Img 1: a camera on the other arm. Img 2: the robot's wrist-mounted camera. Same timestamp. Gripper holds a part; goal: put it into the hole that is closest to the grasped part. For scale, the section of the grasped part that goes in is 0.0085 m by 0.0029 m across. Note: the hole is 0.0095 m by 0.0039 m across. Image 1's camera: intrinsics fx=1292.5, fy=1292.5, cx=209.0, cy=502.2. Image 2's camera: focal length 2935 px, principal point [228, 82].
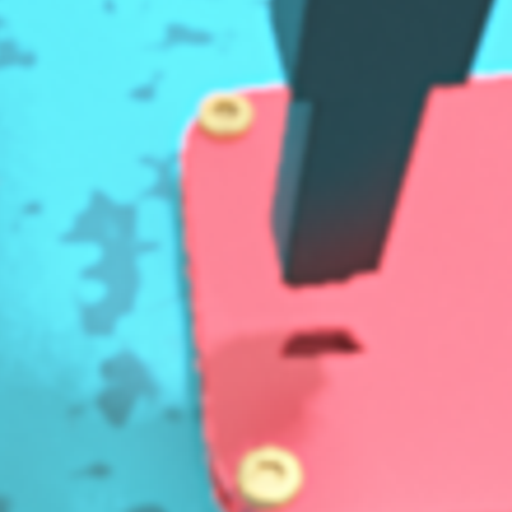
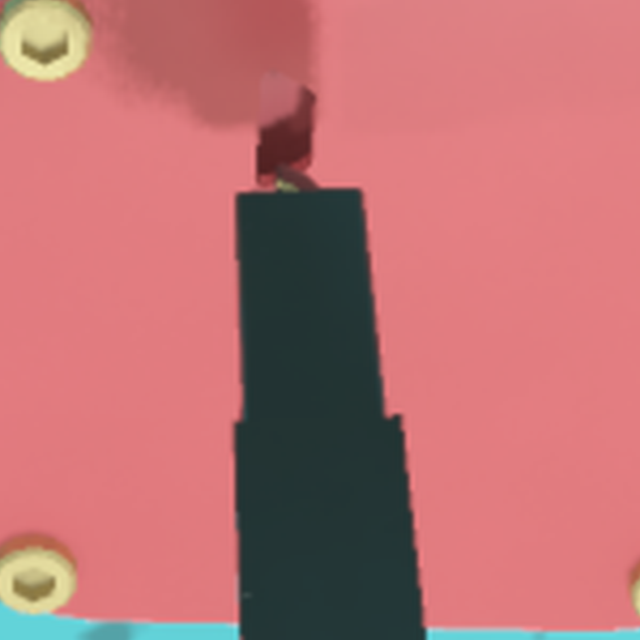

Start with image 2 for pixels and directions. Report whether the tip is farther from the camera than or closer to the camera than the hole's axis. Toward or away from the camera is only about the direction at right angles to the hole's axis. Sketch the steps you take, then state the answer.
Image 2: tip at [296, 201], hole at [286, 130]
Image 1: tip at [315, 279], hole at [321, 341]
Let g be the gap along the axis, d the offset away from image 2's camera, and s the offset to the right in image 2
s ≈ 0.3 mm
In image 2 it looks 4.6 mm out along the axis: 0.54 g + 0.84 d = 4.6
In image 1 it looks -1.6 mm across the axis (right is positive): 0.92 d - 0.39 s = -1.6
Solving: g = 11.0 mm, d = -1.6 mm
Answer: closer

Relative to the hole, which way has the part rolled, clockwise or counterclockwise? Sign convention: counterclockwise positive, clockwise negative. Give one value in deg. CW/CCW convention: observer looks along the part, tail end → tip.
4

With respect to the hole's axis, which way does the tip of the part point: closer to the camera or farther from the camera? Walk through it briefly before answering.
If it were straight, the part would be seen about 34° from end-on
It's seen about 36° from end-on
Its tail end leans 36 - 34 = 2° farther from the camera, so its tip points closer to the camera
Answer: closer
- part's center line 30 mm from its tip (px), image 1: [366, 53]
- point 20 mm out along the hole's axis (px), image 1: [342, 223]
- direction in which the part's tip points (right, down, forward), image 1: [-0.06, 0.44, 0.89]
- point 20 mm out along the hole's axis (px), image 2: [299, 302]
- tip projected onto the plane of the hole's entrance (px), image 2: [289, 109]
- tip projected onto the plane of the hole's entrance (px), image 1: [305, 341]

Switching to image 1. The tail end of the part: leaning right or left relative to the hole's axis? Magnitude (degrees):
right, 2°

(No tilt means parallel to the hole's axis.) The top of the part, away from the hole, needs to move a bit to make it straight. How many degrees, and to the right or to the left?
2° to the left
